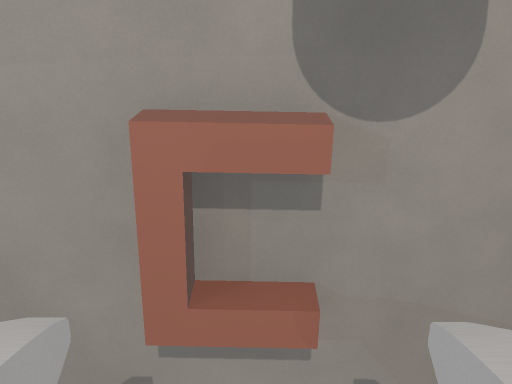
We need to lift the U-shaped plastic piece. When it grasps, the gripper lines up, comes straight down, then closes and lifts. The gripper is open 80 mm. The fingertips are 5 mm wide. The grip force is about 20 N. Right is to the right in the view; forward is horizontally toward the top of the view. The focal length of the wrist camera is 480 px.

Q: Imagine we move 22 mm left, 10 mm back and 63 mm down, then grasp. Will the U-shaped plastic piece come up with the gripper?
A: Yes.

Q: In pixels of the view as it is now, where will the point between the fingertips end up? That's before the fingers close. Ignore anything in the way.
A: (191, 244)

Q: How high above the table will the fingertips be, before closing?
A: 9 mm
